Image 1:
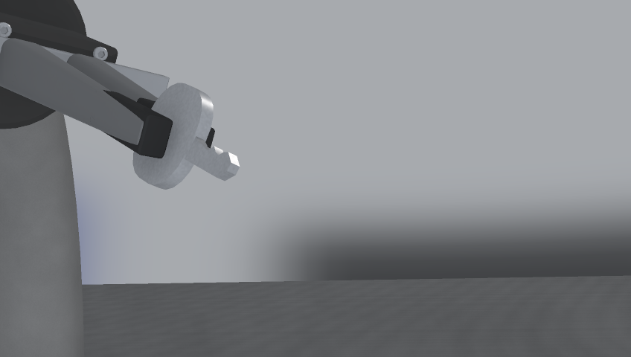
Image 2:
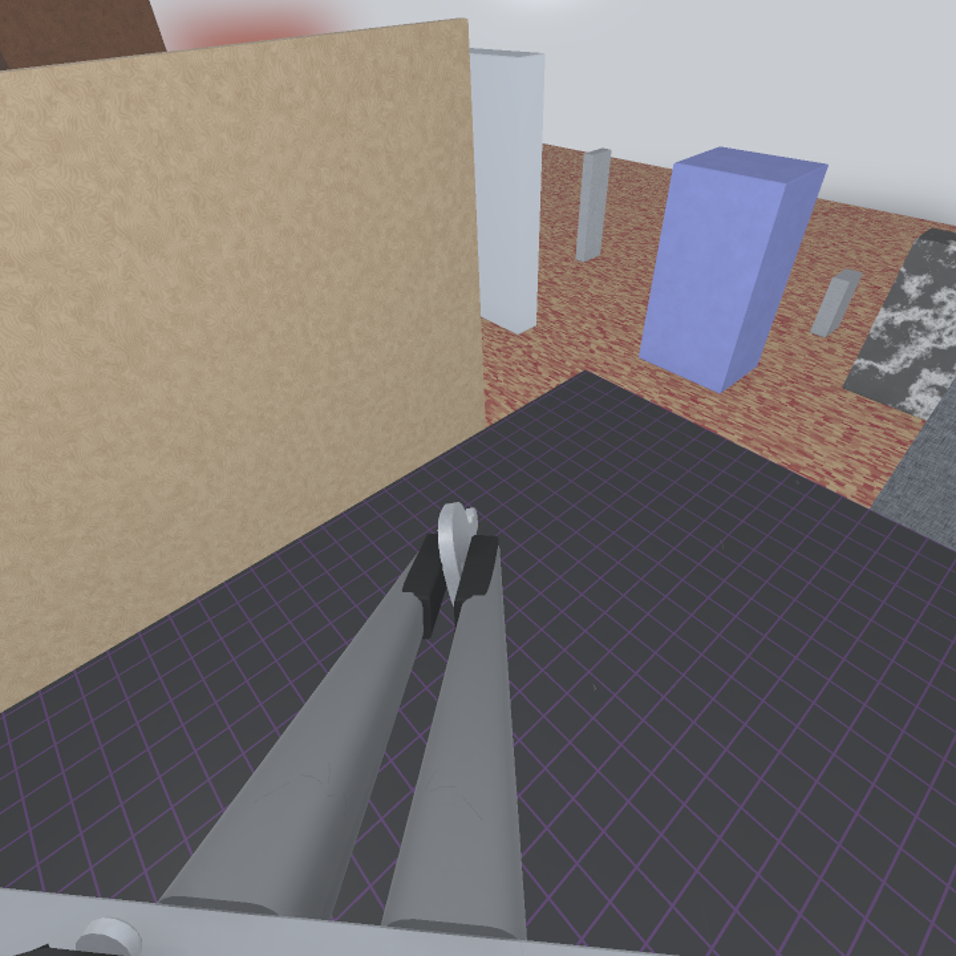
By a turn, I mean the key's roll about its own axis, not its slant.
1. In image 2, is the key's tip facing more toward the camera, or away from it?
away
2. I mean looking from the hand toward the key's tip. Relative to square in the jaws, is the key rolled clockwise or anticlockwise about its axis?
anticlockwise
